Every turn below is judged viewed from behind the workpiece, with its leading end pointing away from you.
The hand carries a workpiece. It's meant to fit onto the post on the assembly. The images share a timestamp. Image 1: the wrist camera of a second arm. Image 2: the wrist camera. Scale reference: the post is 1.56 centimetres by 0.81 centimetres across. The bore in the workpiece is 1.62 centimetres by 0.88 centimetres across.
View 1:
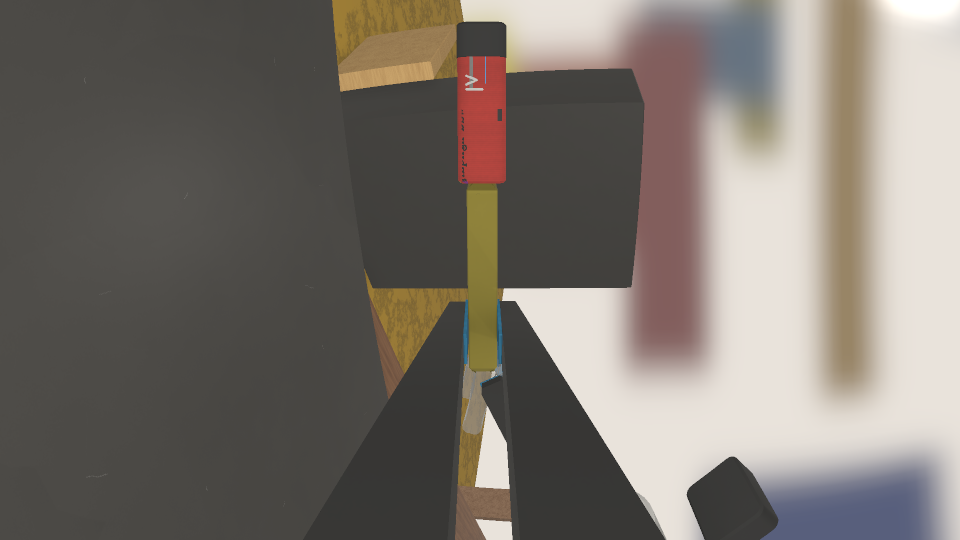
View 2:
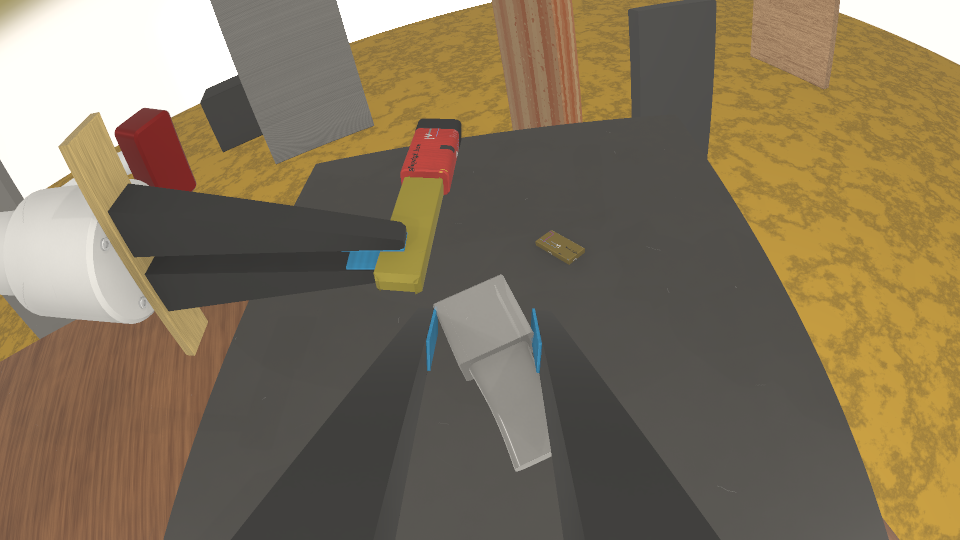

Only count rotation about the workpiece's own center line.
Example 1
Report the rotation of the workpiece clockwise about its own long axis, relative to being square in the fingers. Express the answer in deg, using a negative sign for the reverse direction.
-8.6
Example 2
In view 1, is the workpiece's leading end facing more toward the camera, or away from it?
Toward
